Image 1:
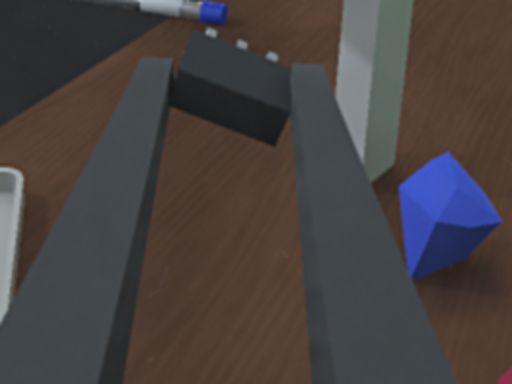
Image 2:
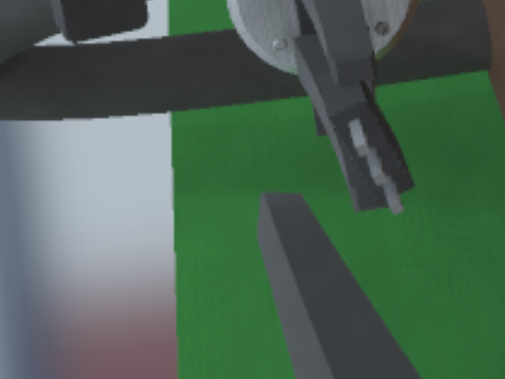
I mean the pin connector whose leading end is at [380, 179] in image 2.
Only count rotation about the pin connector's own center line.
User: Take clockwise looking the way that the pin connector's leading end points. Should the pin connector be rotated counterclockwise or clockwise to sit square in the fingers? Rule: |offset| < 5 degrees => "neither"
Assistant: counterclockwise
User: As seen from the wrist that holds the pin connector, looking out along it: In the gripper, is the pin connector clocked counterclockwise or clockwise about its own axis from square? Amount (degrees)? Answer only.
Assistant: clockwise, 18.8 degrees
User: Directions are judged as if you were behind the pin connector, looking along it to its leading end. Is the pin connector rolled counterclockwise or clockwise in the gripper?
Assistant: clockwise
